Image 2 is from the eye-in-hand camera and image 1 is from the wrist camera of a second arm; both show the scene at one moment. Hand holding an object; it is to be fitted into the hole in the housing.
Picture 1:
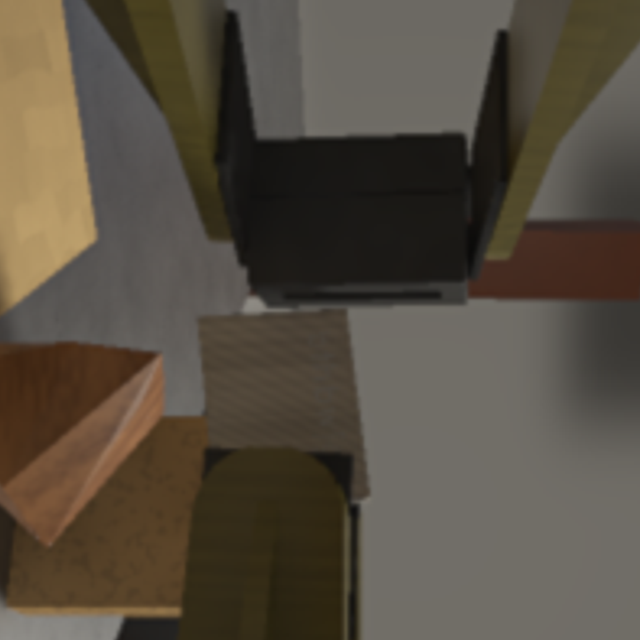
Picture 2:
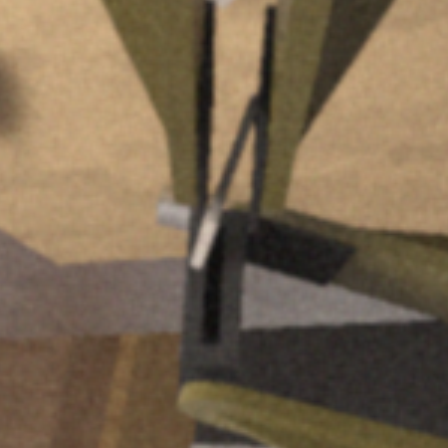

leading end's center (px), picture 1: (272, 314)
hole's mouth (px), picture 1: (360, 296)
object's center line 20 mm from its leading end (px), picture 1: (286, 433)
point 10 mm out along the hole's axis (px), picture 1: (359, 357)
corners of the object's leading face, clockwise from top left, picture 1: (196, 315), (346, 307), (345, 312), (197, 320)
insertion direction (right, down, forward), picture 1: [0.01, -1.00, 0.08]
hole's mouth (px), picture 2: (213, 284)
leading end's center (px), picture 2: (214, 212)
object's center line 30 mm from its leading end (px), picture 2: (232, 162)
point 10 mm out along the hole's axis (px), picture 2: (215, 265)
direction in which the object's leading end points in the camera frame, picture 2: [-0.21, 0.04, 0.98]
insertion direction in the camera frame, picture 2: [-0.14, 0.19, 0.97]
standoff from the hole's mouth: 2.5 mm
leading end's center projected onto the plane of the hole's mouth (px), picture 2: (214, 217)
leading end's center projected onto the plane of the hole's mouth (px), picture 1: (273, 299)
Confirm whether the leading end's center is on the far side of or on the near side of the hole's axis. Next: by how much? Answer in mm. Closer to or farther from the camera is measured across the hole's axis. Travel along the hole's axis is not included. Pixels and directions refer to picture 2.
far side, 14.4 mm
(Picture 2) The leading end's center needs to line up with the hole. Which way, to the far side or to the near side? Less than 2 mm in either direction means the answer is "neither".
near side
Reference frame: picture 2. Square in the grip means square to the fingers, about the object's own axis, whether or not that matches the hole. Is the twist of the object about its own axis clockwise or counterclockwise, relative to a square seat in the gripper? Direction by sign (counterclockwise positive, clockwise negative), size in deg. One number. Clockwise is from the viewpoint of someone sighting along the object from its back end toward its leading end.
-16
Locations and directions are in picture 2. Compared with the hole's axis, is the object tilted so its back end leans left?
no
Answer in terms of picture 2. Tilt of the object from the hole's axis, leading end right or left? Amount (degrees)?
left, 5°
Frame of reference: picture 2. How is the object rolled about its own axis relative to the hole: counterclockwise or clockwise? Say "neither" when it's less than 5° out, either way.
clockwise
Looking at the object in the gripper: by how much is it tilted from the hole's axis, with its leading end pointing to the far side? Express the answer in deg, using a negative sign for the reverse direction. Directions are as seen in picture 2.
8
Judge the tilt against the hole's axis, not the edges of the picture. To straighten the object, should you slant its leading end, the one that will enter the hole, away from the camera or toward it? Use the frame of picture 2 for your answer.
toward
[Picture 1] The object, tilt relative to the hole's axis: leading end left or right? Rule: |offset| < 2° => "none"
left
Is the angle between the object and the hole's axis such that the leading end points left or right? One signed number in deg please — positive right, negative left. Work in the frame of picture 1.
-7
